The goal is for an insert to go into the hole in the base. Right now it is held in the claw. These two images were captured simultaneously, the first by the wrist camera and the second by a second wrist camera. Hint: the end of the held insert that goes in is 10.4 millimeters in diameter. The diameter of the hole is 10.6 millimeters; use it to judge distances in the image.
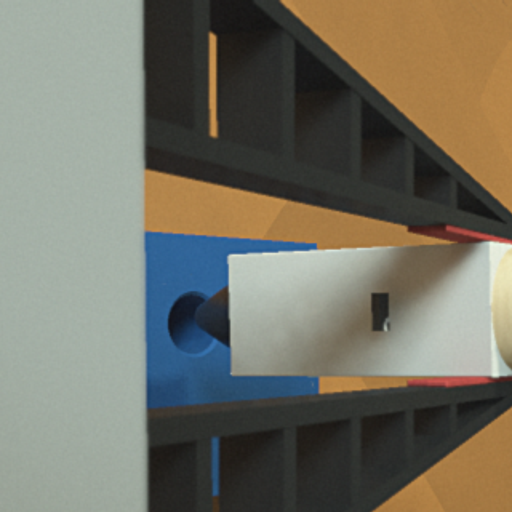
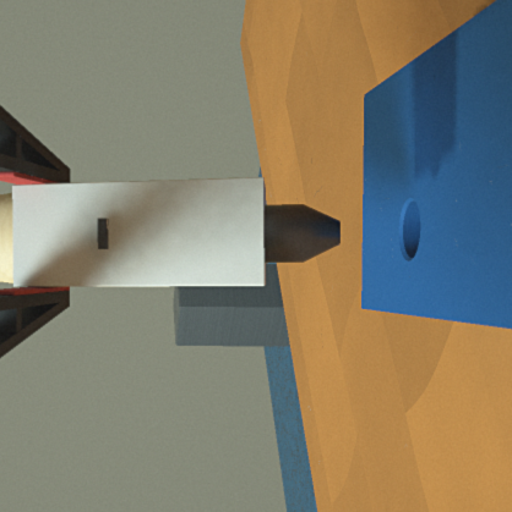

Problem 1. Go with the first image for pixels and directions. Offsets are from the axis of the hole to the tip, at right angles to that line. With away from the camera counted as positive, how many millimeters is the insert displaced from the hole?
-10.5 mm
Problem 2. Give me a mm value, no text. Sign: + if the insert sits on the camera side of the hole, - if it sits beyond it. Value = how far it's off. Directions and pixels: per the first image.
10.5
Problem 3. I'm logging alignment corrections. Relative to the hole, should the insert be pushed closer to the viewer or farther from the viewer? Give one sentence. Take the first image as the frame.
It should be pushed farther from the viewer.
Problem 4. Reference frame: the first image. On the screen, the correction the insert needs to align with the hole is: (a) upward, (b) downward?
(b) downward
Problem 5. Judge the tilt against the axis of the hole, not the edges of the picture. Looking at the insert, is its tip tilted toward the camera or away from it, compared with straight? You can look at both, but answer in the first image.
toward
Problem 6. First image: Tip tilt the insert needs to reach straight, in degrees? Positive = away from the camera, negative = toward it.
+11°
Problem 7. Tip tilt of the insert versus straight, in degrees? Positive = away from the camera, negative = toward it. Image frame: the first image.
-11°
